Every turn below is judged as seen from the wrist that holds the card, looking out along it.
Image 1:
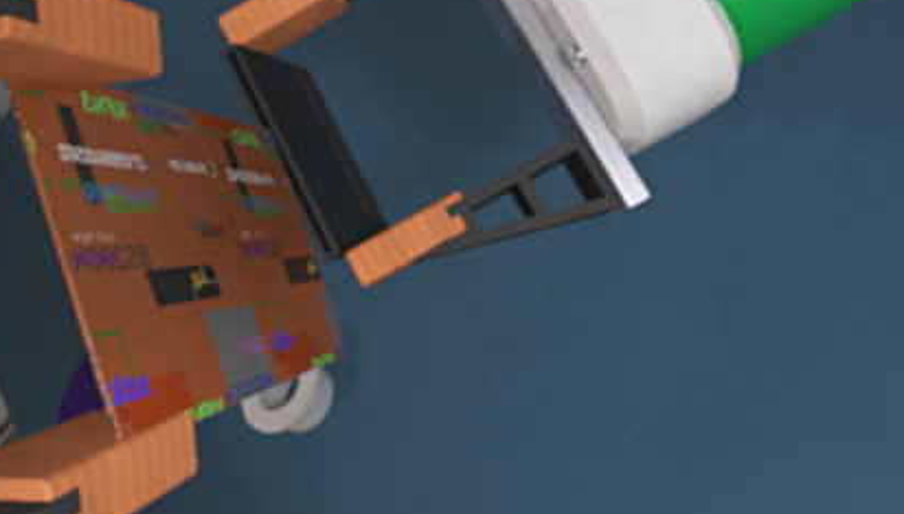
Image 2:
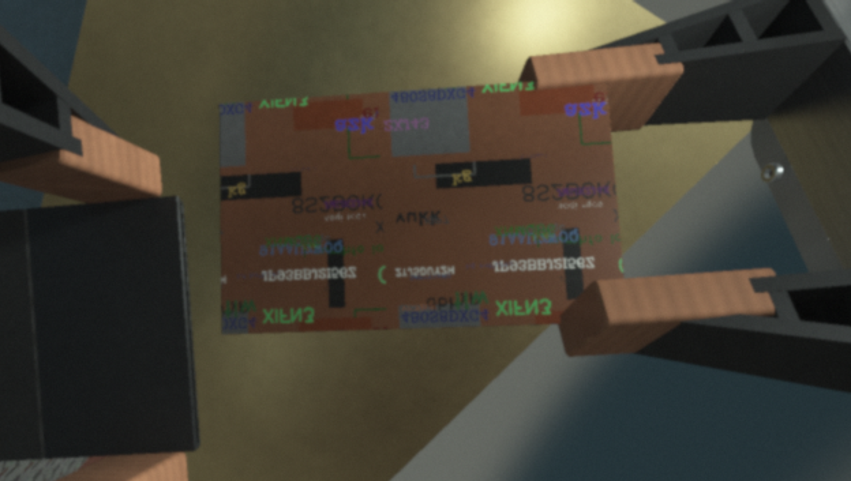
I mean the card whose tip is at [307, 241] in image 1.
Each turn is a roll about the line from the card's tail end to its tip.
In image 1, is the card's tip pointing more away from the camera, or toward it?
Away
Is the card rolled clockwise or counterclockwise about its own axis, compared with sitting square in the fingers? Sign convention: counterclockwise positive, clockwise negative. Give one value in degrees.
16.3
